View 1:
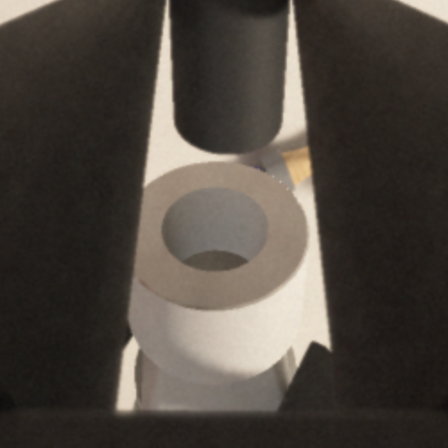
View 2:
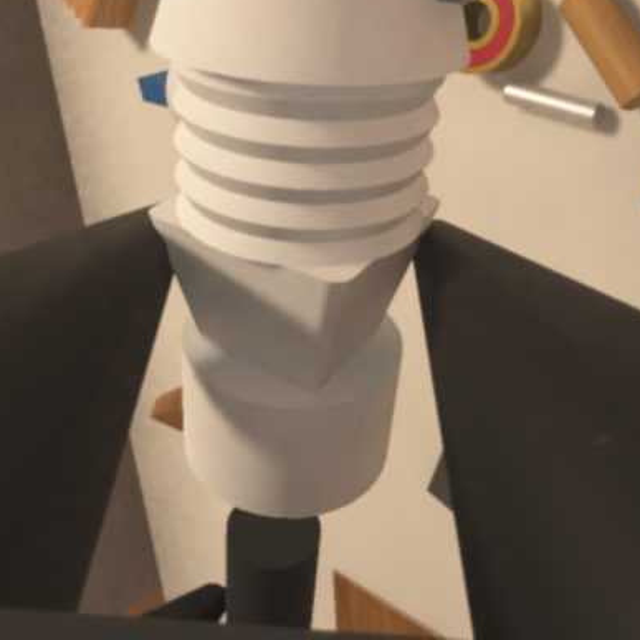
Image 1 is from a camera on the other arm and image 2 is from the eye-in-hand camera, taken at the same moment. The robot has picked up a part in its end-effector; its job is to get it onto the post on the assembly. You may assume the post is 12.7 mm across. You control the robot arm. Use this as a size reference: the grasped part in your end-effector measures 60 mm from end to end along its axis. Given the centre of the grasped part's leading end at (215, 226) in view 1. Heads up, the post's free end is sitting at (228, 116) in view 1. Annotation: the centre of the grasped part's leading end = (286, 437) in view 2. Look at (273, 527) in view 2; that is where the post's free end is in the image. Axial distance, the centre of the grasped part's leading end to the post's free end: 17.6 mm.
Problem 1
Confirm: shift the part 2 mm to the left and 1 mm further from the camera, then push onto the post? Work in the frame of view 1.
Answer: Not yet. That move goes the wrong way. Move the part 2 mm to the right and 1 mm further from the camera. Then slide it straight on.
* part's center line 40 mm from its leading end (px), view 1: (215, 400)
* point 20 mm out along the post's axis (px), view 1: (227, 233)
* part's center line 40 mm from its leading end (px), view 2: (305, 113)
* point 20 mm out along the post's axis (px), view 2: (279, 412)
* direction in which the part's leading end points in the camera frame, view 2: [-0.05, 0.88, 0.47]
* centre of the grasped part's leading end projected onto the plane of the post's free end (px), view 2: (280, 537)
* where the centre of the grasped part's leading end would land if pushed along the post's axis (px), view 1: (214, 122)
